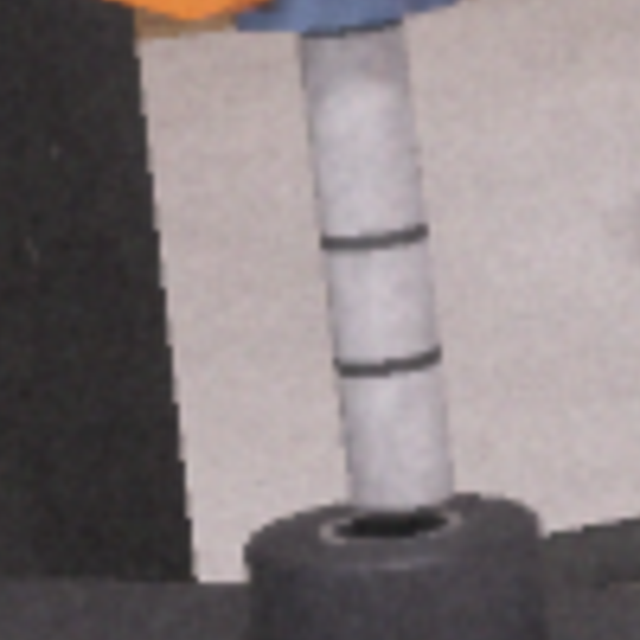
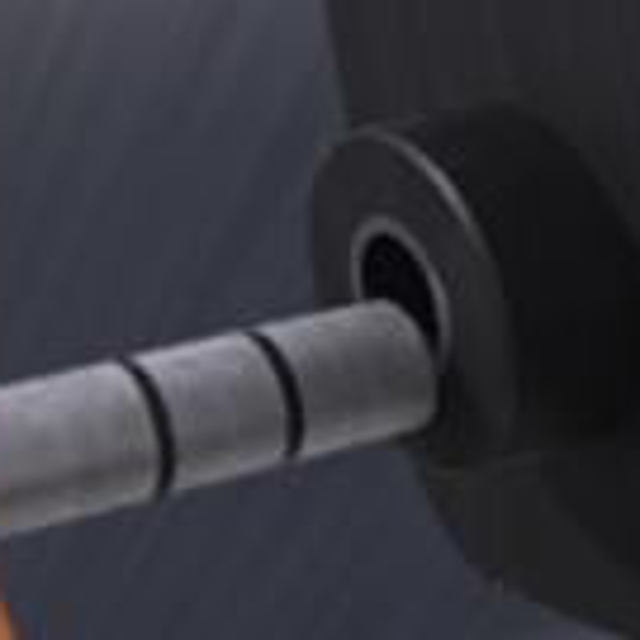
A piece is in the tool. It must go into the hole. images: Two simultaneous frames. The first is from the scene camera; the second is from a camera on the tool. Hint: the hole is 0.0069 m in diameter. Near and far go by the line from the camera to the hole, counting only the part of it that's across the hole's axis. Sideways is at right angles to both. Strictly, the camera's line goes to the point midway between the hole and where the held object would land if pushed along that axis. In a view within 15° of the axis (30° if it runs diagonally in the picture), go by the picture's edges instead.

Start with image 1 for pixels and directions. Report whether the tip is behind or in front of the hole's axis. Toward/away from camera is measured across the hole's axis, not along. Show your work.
Image 1: tip at (404, 511), hole at (390, 527)
Image 2: tip at (411, 359), hole at (399, 299)
Let g be the gap along the axis, d the offset away from image 1's camera, and s the offset to the right in image 1
s ≈ 0.9 mm
In image 1 it looks 0.8 mm out along the axis: 0.97 g + 0.23 d = 0.8
In image 2 it looks 3.0 mm across the axis (down is positive): 0.98 d + 0.18 s = 3.0
Solving: g = 0.1 mm, d = 2.9 mm
Answer: Behind
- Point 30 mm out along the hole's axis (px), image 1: (341, 22)
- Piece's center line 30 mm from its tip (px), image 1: (348, 13)
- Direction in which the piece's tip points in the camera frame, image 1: [0.14, 0.96, 0.25]
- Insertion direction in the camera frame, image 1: [0.12, 0.96, 0.25]
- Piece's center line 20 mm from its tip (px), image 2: (82, 441)
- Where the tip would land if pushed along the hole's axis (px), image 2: (414, 358)
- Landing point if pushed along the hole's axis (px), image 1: (405, 514)
